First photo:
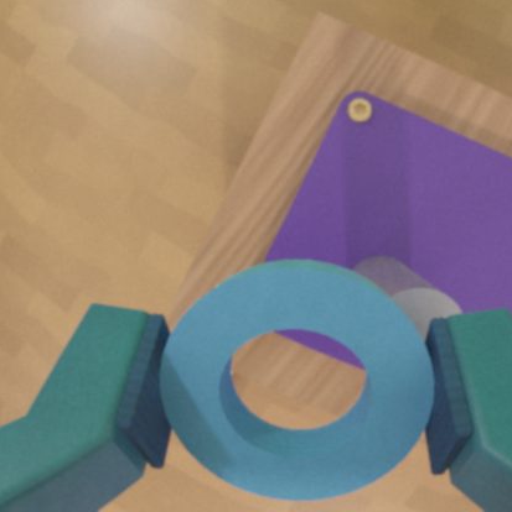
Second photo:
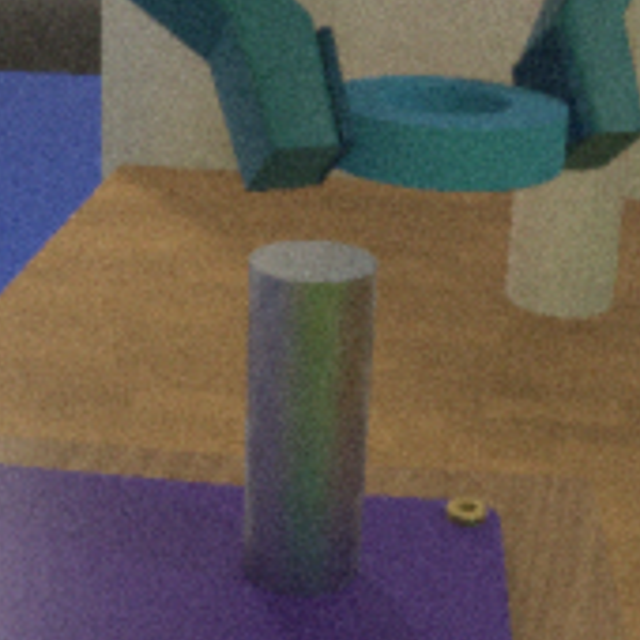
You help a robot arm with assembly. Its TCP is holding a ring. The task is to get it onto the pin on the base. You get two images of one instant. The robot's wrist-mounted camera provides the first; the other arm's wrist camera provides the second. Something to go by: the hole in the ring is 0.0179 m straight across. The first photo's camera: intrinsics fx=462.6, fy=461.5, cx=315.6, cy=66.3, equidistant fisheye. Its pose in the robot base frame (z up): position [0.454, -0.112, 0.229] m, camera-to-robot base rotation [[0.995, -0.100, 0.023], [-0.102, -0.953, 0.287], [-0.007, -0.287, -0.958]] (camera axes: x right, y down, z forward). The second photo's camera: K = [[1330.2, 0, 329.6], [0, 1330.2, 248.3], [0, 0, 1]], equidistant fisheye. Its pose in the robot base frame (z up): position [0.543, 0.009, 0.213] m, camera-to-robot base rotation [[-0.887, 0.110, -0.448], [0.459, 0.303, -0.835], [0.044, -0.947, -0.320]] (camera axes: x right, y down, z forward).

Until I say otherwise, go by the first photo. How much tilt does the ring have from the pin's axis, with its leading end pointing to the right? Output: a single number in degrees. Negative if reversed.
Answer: 0
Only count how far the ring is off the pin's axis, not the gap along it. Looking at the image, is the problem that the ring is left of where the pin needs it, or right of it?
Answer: It's left of it.
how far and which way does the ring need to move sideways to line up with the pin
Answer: 17.8 mm right
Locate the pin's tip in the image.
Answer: (416, 337)
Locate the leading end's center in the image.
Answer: (298, 373)
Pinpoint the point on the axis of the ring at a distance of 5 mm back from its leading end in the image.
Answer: (296, 387)
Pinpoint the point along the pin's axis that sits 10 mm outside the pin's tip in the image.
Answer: (430, 356)
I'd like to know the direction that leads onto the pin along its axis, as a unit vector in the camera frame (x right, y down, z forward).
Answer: [0.01, 0.29, 0.96]
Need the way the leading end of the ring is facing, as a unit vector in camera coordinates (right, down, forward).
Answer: [0.01, 0.29, 0.96]
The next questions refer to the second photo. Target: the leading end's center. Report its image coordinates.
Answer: (441, 158)
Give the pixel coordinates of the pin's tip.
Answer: (313, 260)
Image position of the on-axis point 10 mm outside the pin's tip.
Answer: (316, 186)
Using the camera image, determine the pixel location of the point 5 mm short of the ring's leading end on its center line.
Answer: (444, 122)
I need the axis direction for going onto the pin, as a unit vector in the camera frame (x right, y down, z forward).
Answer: [-0.04, 0.95, 0.32]
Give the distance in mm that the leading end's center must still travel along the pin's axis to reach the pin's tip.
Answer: 12.5 mm
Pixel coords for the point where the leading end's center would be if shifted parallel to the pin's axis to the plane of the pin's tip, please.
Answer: (435, 247)
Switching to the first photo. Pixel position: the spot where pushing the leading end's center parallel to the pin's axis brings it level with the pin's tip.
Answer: (301, 346)
